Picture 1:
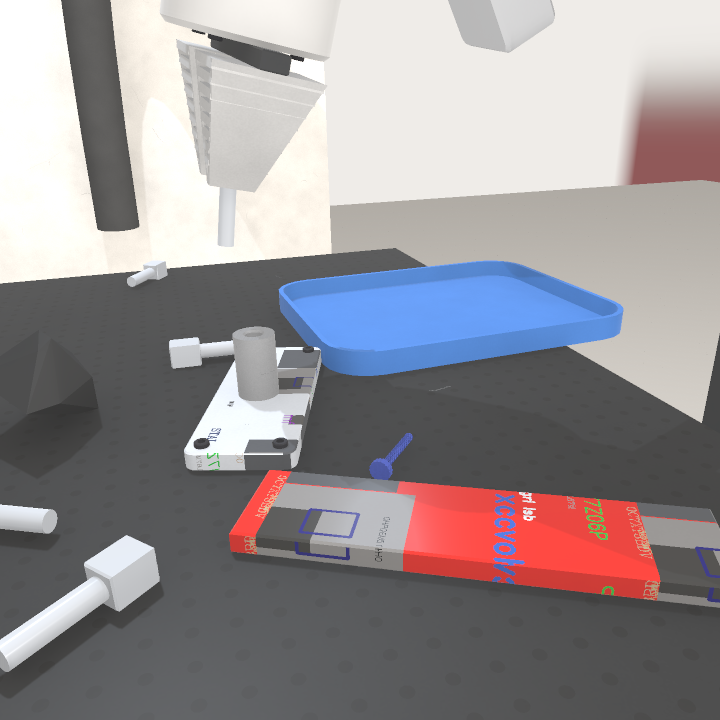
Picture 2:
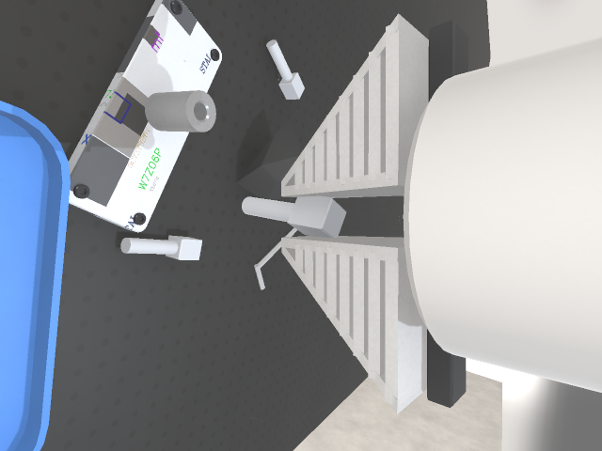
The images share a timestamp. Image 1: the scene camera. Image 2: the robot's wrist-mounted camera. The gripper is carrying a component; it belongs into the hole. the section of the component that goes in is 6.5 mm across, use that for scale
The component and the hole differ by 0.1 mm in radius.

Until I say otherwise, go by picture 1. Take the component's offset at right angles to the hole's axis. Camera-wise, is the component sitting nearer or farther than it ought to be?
farther
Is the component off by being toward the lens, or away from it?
Away from the lens, 33.2 mm.
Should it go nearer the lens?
Yes
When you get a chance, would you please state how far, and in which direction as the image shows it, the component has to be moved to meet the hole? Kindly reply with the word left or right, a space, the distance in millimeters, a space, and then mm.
right 7.3 mm
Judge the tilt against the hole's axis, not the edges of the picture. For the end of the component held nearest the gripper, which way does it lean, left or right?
right
